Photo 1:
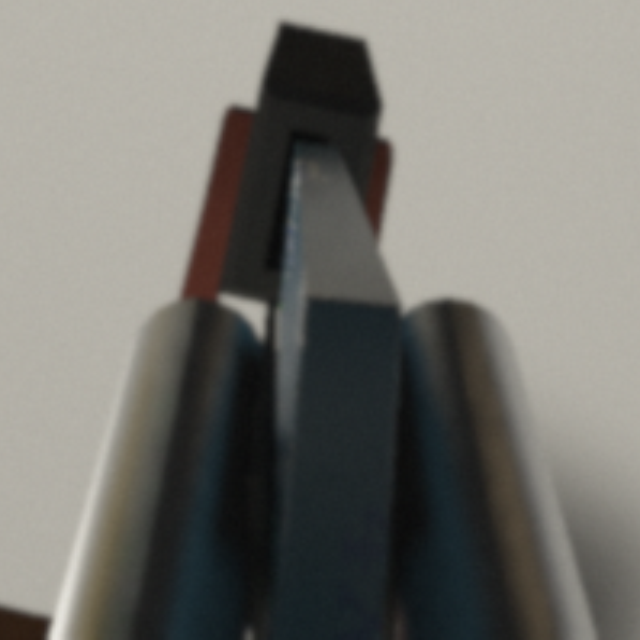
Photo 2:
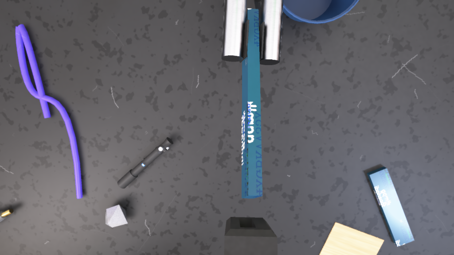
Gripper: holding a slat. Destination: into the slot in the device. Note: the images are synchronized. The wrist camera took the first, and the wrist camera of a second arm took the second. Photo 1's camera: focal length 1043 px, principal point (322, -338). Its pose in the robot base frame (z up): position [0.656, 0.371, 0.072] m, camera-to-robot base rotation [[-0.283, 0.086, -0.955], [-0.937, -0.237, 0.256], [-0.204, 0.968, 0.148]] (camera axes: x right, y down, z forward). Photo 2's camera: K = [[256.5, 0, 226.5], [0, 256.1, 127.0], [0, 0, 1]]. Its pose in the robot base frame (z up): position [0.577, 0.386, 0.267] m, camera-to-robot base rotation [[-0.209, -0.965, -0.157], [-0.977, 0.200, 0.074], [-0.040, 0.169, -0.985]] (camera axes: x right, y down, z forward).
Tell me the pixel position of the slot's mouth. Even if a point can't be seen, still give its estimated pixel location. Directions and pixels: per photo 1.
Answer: (296, 202)
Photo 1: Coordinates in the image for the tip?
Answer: (309, 222)
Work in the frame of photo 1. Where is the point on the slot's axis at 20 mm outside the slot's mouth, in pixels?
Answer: (292, 251)
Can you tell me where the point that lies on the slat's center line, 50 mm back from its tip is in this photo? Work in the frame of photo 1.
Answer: (318, 315)
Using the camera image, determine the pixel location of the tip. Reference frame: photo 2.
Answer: (251, 197)
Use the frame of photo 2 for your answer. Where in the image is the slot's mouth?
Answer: (246, 222)
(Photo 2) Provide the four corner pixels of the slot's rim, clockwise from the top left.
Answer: (238, 218), (252, 218), (256, 227), (240, 227)
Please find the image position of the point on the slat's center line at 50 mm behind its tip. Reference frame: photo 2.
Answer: (250, 89)
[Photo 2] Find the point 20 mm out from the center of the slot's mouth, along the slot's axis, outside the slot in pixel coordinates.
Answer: (246, 173)
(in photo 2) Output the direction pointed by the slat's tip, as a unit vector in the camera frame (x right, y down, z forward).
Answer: [-0.02, 0.95, -0.31]
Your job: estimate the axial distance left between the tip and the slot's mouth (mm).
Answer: 10.0 mm
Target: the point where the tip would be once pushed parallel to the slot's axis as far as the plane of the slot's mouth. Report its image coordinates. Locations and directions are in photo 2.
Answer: (251, 222)
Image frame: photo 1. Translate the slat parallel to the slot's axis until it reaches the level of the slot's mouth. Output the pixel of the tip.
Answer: (310, 199)
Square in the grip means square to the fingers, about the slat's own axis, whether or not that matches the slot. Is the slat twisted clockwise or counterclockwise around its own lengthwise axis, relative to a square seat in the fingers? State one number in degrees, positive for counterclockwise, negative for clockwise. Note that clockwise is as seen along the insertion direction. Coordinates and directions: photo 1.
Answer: -6
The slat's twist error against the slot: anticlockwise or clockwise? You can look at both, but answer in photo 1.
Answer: The twist error is anticlockwise.
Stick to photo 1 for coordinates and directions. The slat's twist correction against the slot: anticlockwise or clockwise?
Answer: The twist correction is clockwise.
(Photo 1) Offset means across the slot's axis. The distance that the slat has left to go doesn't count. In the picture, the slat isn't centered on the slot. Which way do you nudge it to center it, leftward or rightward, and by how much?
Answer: Leftward, 2.0 mm
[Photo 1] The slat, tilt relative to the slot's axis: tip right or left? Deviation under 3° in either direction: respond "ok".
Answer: ok
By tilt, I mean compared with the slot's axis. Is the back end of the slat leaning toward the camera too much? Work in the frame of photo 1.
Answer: Yes
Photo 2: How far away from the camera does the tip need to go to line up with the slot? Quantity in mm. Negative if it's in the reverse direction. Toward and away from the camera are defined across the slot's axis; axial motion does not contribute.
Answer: -0.8
